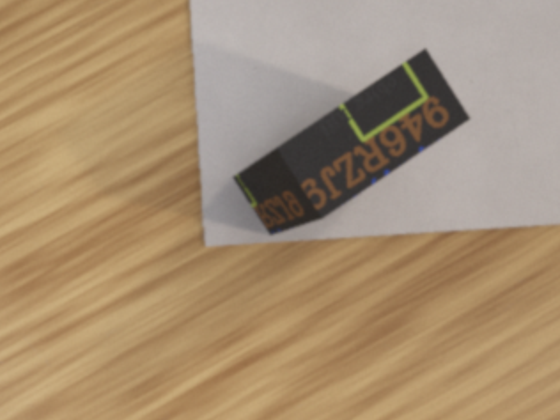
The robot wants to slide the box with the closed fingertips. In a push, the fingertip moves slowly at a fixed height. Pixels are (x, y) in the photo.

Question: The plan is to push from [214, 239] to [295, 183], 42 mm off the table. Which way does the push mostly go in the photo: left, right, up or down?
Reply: right

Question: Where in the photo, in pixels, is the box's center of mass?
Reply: [340, 150]

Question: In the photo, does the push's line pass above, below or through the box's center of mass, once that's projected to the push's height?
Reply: Through it

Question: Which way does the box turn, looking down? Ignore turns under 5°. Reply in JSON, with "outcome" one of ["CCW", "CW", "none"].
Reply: {"outcome": "none"}
